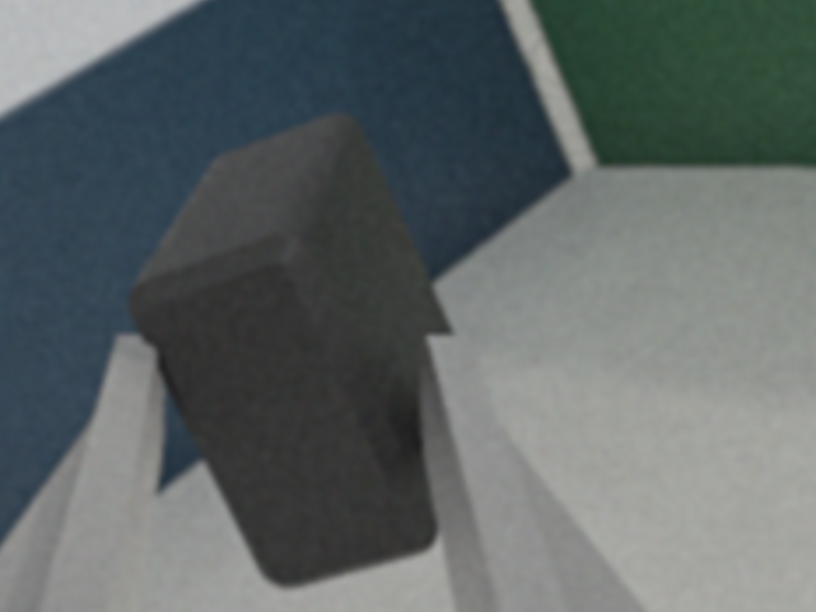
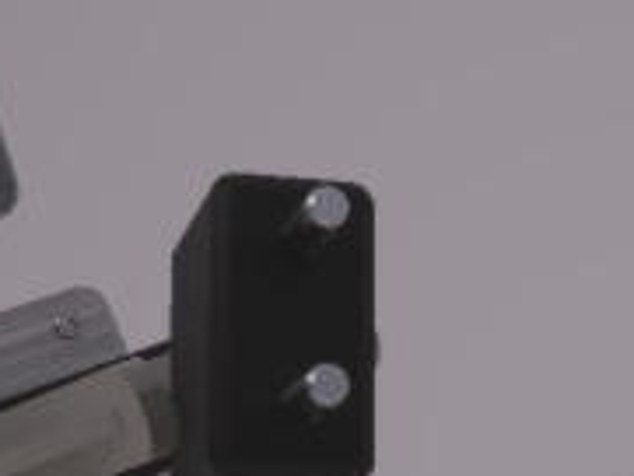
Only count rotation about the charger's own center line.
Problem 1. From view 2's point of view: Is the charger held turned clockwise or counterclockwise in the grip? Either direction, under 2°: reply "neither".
Clockwise
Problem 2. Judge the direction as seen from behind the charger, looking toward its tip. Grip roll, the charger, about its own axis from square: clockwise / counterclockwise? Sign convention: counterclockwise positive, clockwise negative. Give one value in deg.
25
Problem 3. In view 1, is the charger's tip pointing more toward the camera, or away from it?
Away
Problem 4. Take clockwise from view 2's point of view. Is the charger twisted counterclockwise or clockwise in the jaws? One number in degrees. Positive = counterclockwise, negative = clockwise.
-25
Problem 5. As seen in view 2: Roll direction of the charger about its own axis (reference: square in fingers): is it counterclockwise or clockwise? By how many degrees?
Clockwise, 25°
